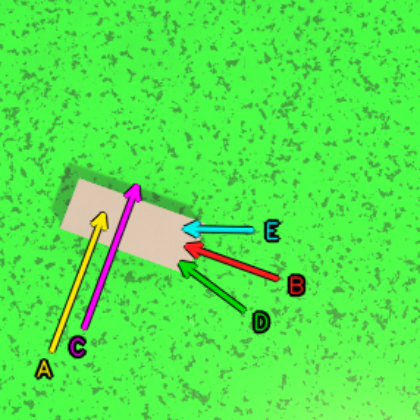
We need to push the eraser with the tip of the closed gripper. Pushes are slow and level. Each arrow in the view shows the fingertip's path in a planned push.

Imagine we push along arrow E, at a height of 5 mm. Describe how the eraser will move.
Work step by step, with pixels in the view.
The push goes from [251, 230] to [185, 228].
In the view, it goes mostly left.
The center of mass is at [133, 227].
The push's line passes through the center of mass.
Pushing left, through the center of mass, slides it with almost no turn.
Answer: It slides along with almost no turn.
